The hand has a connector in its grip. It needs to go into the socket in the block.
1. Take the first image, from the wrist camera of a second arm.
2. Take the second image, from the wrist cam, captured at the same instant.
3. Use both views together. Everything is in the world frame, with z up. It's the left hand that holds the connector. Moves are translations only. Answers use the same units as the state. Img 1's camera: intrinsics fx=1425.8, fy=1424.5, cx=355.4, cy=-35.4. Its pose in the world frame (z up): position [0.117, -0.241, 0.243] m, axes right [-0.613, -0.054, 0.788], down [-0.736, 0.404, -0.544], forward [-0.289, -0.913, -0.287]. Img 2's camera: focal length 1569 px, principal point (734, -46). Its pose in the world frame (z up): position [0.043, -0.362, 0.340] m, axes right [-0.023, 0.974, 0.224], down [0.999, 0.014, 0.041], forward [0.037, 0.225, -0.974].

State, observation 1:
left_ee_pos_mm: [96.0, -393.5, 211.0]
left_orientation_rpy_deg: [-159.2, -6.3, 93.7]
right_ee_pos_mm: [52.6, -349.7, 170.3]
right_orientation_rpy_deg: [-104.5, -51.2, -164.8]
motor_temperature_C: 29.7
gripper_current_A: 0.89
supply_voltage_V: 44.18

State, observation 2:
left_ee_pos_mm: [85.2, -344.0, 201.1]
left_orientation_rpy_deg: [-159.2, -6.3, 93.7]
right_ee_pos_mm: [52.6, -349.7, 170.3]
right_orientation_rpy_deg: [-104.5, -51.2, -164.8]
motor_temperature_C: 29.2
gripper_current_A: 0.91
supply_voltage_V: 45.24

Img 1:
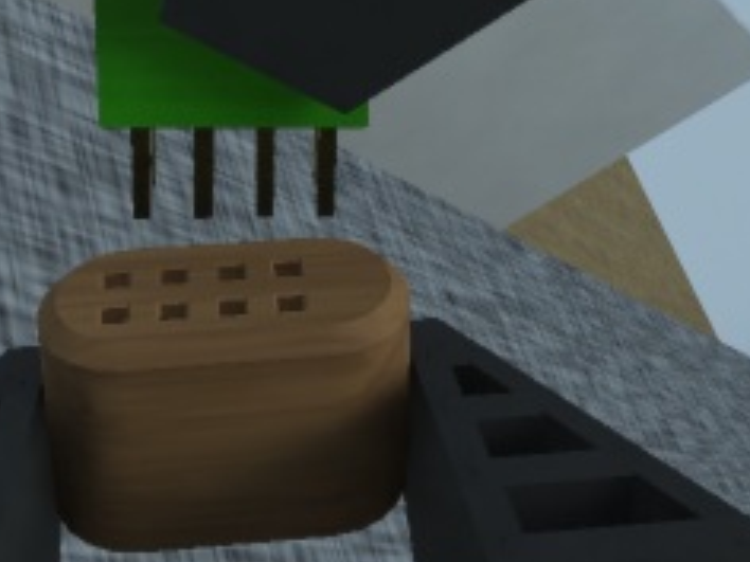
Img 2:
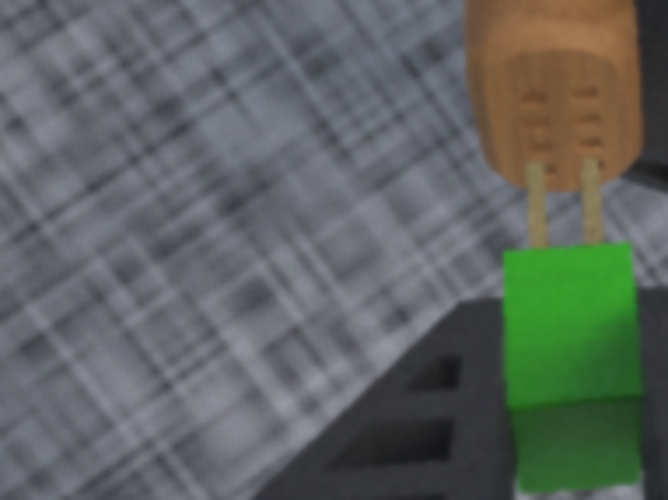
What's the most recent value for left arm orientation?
[-159.2, -6.3, 93.7]

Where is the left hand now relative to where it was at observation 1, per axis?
[-10.8, 49.5, -9.9]

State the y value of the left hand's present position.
-344.0 mm
